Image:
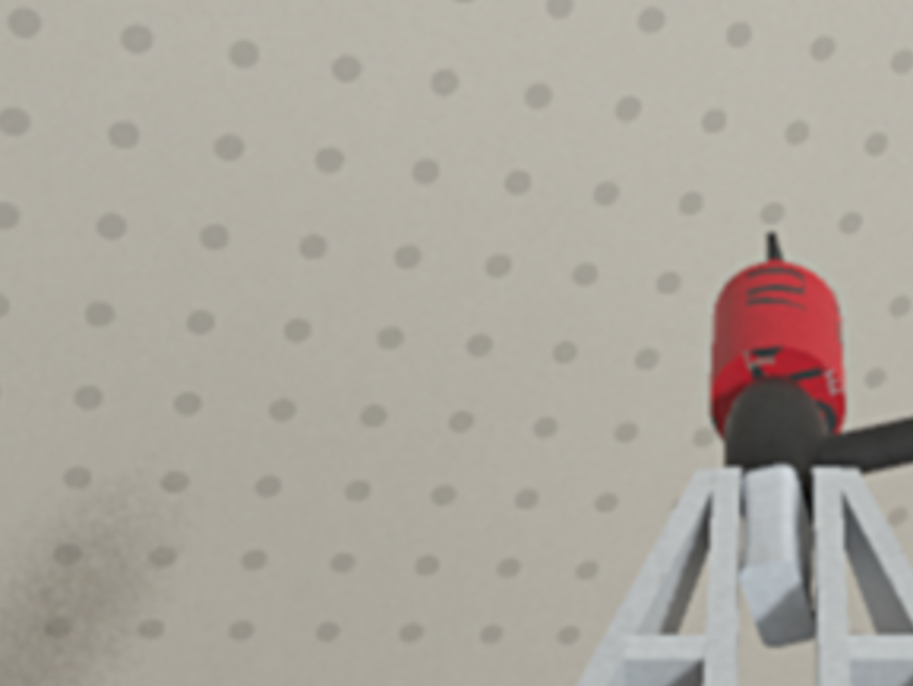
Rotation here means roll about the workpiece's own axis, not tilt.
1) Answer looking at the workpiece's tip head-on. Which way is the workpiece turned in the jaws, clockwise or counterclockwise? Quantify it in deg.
clockwise, 15 degrees
